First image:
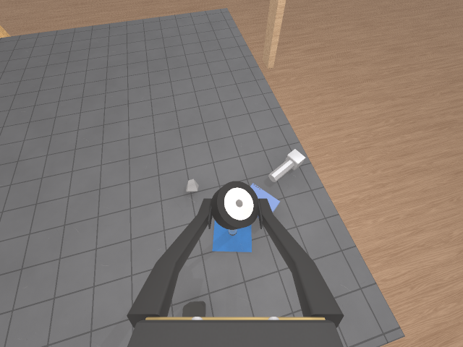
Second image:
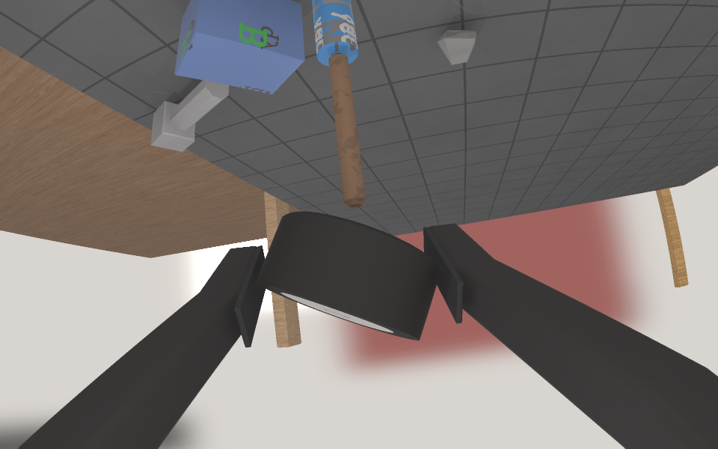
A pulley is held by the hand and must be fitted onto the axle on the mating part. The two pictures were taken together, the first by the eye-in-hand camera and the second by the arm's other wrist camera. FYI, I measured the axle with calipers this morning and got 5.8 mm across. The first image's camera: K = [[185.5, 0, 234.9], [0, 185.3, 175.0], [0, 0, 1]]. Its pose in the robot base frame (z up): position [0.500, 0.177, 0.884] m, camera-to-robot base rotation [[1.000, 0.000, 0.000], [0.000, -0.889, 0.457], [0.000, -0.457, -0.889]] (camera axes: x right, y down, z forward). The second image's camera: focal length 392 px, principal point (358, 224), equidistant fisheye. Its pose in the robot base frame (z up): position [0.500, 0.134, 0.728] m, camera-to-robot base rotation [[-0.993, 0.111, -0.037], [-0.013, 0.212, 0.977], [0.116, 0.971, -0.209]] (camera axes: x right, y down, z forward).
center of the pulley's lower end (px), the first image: (231, 207)
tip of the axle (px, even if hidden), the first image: (231, 210)
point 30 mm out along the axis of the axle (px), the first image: (230, 200)
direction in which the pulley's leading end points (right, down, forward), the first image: [-0.43, 0.34, 0.83]
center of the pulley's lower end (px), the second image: (360, 247)
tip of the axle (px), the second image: (355, 205)
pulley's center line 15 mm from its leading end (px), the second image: (340, 304)
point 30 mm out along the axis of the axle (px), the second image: (369, 324)
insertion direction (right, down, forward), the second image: [-0.12, -0.97, 0.21]
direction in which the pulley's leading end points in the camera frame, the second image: [0.32, -0.90, 0.28]
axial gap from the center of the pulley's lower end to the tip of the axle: 10.7 mm
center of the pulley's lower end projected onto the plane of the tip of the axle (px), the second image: (355, 205)
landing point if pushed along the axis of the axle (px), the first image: (231, 210)

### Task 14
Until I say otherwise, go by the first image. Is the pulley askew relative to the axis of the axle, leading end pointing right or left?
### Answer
left

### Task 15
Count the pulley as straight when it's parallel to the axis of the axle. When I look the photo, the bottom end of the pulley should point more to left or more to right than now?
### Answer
right

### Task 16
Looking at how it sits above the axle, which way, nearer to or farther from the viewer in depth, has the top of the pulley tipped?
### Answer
Toward the viewer

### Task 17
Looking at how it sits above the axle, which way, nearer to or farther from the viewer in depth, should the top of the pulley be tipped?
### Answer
Away from the viewer
